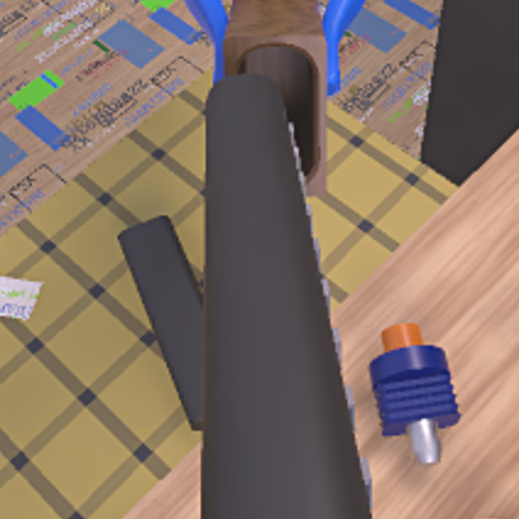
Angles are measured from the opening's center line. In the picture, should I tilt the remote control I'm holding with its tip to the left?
No

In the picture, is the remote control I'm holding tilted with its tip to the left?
Yes

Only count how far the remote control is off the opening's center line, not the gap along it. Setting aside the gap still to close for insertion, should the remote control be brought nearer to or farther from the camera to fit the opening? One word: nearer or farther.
nearer

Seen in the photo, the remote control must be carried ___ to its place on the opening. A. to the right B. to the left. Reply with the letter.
A

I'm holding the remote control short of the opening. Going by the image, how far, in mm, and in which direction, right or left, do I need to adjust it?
6.7 mm, right

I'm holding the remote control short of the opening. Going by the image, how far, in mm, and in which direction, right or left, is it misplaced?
6.7 mm, left

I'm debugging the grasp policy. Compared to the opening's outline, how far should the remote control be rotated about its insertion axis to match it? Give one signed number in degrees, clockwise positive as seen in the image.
3°

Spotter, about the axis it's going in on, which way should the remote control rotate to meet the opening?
Clockwise

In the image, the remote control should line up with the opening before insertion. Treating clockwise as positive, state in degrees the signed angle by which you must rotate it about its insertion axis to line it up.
+3°

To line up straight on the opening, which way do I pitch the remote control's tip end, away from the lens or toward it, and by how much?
Away from the lens, 3°
